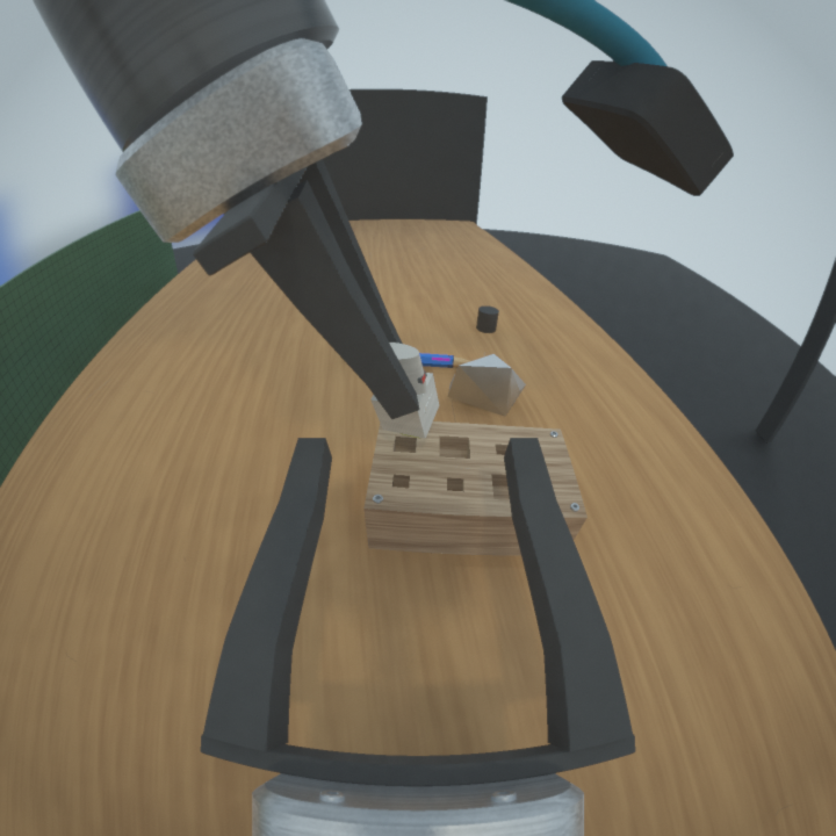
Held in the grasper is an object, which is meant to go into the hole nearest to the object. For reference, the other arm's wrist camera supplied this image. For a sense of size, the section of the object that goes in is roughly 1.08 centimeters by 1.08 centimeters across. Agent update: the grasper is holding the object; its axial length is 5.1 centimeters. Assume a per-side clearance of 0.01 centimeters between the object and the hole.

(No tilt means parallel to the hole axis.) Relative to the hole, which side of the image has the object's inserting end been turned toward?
Right
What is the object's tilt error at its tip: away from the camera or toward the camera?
The tip is off by 13° away from the camera.
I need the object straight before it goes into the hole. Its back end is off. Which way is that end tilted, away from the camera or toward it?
Toward the camera.
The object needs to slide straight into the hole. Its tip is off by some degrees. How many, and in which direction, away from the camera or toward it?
13 degrees, away from the camera.
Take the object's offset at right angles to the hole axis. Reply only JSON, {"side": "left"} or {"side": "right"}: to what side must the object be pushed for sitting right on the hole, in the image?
{"side": "left"}
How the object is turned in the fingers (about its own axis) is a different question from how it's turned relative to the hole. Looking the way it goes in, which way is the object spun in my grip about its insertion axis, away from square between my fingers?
Clockwise
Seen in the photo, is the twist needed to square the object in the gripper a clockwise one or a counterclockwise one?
It's a counterclockwise twist.
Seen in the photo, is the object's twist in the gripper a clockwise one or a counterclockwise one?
It's a clockwise twist.
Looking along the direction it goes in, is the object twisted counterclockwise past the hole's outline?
No.
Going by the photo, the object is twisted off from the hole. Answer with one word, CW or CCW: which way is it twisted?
CW
